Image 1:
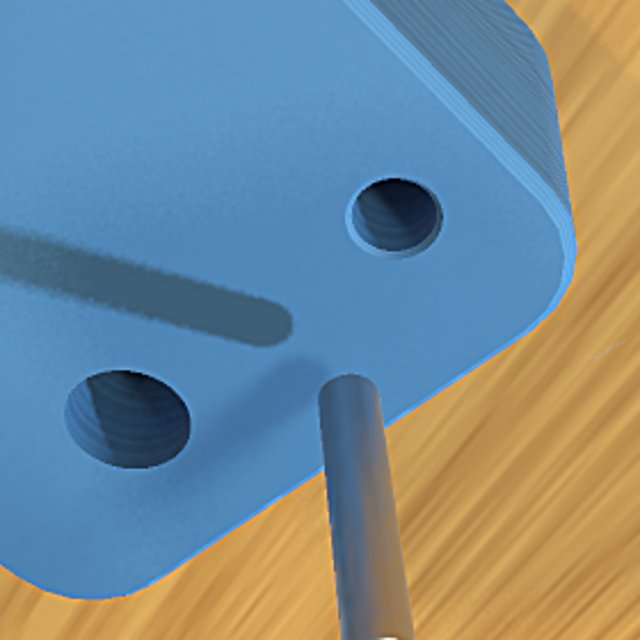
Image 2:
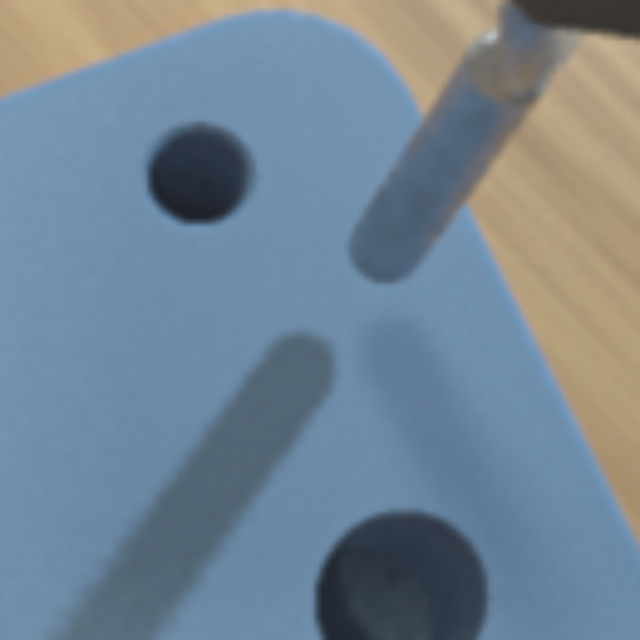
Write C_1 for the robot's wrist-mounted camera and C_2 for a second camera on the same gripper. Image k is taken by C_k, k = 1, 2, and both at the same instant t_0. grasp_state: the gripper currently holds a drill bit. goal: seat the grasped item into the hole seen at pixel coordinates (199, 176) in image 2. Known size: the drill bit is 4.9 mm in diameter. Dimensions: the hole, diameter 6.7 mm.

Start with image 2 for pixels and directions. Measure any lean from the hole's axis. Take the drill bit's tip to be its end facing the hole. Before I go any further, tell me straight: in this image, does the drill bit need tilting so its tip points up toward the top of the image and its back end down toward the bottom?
Yes

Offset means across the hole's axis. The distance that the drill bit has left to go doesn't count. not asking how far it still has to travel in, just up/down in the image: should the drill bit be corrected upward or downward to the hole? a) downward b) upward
b

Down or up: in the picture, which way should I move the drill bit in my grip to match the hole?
up

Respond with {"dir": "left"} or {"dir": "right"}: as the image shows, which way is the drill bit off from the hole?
{"dir": "right"}
